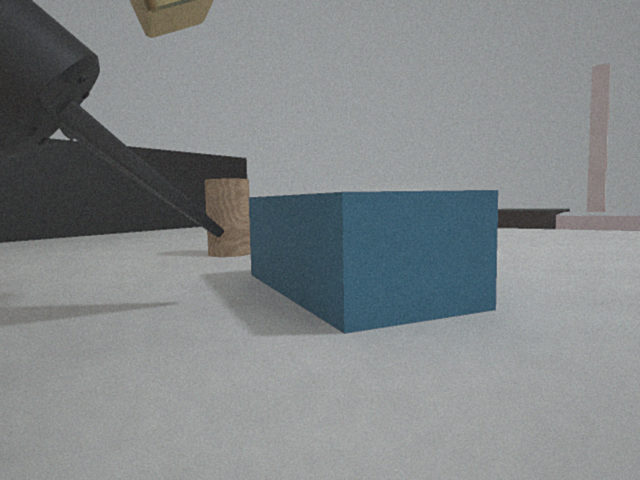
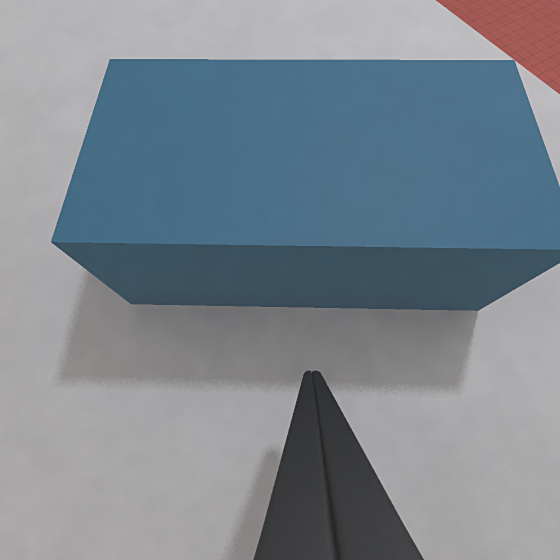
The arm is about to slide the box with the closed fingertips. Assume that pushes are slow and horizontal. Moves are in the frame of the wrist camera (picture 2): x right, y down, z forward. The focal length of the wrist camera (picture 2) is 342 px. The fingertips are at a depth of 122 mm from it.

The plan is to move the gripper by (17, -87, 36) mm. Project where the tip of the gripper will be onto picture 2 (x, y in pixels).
(340, 166)

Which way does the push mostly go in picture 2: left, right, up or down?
up

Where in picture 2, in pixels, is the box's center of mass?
(305, 192)

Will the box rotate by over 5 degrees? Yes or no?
Yes
